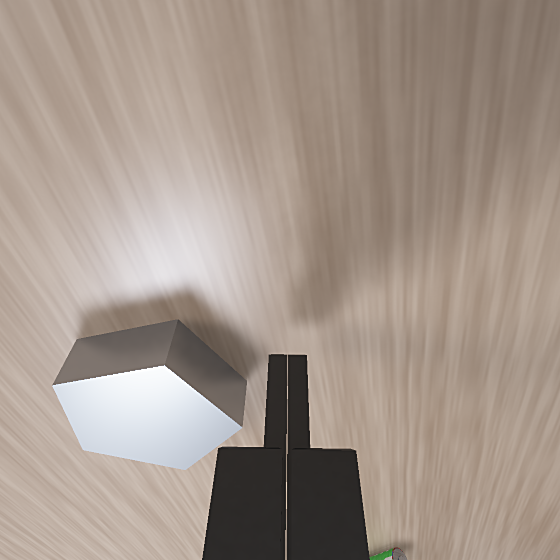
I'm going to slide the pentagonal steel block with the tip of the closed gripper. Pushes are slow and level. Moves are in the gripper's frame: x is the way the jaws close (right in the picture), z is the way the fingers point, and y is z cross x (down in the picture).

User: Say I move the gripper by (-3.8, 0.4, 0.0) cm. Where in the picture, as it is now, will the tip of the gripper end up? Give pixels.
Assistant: (169, 374)

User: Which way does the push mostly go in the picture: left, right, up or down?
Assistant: left

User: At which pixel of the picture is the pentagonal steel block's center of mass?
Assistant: (153, 399)

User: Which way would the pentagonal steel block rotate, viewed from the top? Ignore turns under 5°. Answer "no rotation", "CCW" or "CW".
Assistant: CCW

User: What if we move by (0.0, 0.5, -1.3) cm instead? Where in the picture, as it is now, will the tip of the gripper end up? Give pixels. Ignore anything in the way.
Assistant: (287, 413)

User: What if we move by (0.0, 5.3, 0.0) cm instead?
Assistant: (286, 456)

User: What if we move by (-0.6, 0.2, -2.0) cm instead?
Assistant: (266, 428)
